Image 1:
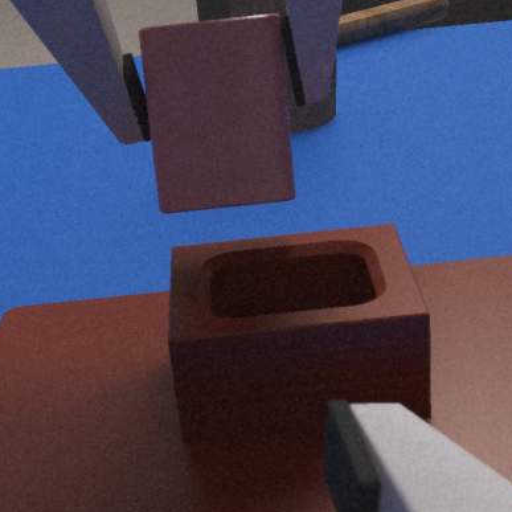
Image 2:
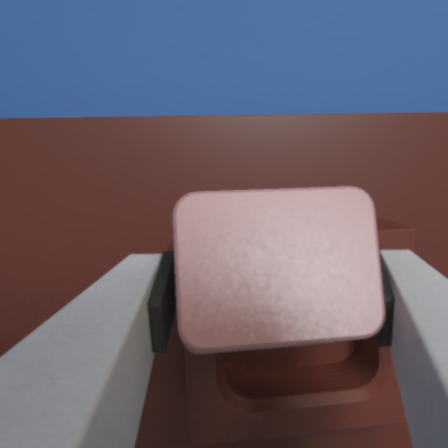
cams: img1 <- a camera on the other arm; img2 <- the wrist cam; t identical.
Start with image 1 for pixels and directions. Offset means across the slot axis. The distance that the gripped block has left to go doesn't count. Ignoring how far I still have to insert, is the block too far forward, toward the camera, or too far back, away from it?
It's too far back.
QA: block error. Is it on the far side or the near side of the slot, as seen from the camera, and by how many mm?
Far side, 12.3 mm
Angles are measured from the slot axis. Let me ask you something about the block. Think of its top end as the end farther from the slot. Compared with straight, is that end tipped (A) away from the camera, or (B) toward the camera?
A
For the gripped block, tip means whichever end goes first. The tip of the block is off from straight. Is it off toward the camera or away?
toward
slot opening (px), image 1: (289, 276)
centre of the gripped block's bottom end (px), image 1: (227, 202)
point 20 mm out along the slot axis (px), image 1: (282, 182)
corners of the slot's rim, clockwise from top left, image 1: (208, 257), (362, 241), (380, 298), (209, 315)
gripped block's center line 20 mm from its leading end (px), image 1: (217, 101)
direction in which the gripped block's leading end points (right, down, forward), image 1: [0.10, 0.97, 0.24]
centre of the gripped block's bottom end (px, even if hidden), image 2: (256, 291)
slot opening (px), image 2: (305, 336)
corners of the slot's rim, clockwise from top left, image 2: (222, 278), (380, 268), (382, 390), (227, 405)
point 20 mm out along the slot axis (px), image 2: (325, 365)
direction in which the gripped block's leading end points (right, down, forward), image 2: [-0.19, 0.19, 0.96]
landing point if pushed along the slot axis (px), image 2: (249, 279)
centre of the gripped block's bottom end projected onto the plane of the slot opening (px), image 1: (233, 256)
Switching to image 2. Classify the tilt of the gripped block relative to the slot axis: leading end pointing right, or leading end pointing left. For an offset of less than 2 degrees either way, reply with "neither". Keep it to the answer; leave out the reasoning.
neither
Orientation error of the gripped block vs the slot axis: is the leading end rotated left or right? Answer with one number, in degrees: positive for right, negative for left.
0
